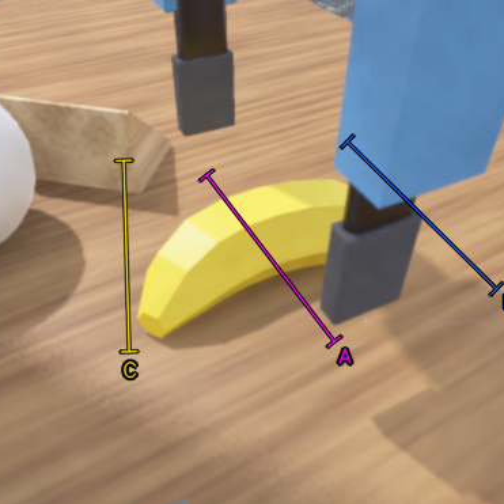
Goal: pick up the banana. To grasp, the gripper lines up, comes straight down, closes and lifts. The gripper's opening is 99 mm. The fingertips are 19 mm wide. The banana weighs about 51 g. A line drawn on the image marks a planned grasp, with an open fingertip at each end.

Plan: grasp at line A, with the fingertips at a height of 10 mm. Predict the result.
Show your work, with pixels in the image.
Open fingertips: [206, 175] and [334, 341]
Way in: clear.
The fingers overlap it by 18 mm from their tips.
Width at the pads: 33 mm
Once gripped, the pads press on it head-on.
Weight: about 51 g
Center of mass: [270, 240], 3 mm horizontally from the middle of where it's gripped
The pads can hold that.
Answer: It's held firmly, and lifts cleanly.
